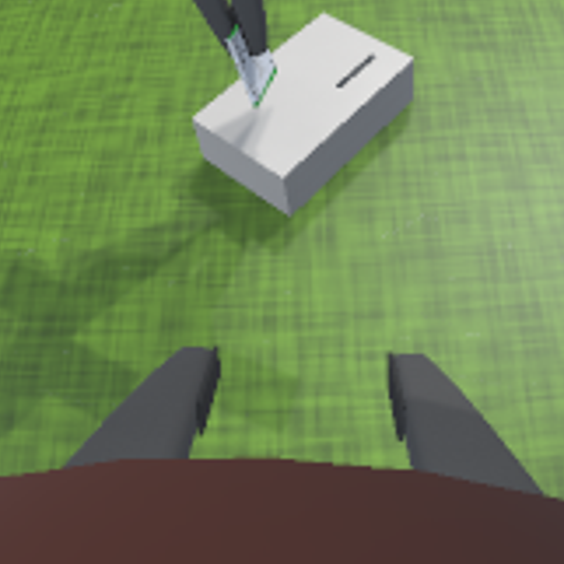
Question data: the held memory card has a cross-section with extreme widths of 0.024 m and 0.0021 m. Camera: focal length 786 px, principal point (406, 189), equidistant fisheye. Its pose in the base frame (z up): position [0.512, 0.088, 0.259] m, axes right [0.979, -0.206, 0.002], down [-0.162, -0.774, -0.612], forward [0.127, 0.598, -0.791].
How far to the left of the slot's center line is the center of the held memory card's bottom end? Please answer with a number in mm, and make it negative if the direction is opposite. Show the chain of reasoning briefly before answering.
Bottom at (265, 88), slot at (356, 70)
Gap along the axis ≈ 13.4 mm
Pushed straight in, it lands at (270, 111)
Its miss has a component of 90.8 px left
Scale that way ≈ 2.37 px/mm
Offset = 90.8 / 2.37 = 38.3 mm
Answer: 38.3

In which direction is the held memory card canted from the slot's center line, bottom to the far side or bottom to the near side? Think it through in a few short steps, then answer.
Bottom at (265, 88)
10 mm back along its center line: (257, 68)
If it were straight, that would be at (262, 70)
The difference has a component of 3.2 px to the far side
At about 1.73 px/mm, that's 3.2 / 1.73 = 1.8 mm
Its top leans asin(1.8 / 10) = 10° that way, so its bottom points to the near side
Answer: near side

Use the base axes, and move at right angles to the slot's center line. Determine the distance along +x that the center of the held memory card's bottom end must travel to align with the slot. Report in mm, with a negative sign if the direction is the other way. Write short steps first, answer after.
Move right ≈ 38.3 mm, along [1.00, -0.04, 0.00]
Move to the far side ≈ 17.9 mm, along [0.04, 1.00, 0.00]
x: 38.3 × 1.0 + 17.9 × 0.04 = 39.0 mm
Answer: 39.0

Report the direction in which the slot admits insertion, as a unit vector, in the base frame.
[0.00, 0.00, -1.00]

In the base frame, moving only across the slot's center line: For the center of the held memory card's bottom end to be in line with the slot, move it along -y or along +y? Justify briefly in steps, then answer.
Move right ≈ 38.3 mm, along [1.00, -0.04, 0.00]
Move to the far side ≈ 17.9 mm, along [0.04, 1.00, 0.00]
y: 38.3 × -0.04 + 17.9 × 1.0 = 16.4 mm
Answer: +y

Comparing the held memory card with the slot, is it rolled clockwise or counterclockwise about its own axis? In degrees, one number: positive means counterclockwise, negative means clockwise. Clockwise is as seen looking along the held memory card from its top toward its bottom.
27

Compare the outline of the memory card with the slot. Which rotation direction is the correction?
Clockwise

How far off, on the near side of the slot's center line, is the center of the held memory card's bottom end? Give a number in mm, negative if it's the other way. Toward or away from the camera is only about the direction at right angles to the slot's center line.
17.9

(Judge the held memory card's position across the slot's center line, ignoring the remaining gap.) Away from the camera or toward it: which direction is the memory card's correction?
Away from the camera.

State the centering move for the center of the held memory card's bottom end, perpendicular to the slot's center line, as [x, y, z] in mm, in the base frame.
[39.0, 16.3, 0.0]

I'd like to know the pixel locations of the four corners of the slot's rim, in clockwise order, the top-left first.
(334, 85), (371, 53), (377, 56), (340, 88)

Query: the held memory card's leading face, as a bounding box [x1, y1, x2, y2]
[253, 70, 277, 107]

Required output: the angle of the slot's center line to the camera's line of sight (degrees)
46
